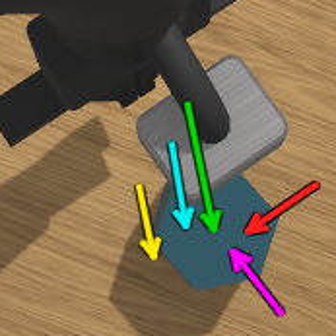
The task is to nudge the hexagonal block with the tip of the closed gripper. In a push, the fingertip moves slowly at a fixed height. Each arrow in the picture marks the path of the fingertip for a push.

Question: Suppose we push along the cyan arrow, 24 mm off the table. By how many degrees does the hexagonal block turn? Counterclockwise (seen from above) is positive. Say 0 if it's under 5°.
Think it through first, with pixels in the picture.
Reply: The push goes from (171, 144) to (185, 226).
In the picture, it goes mostly down.
The center of mass is at (211, 228).
The push's line passes left of the center of mass.
Pushing down, left of the center of mass, turns it counterclockwise.
Answer: 30
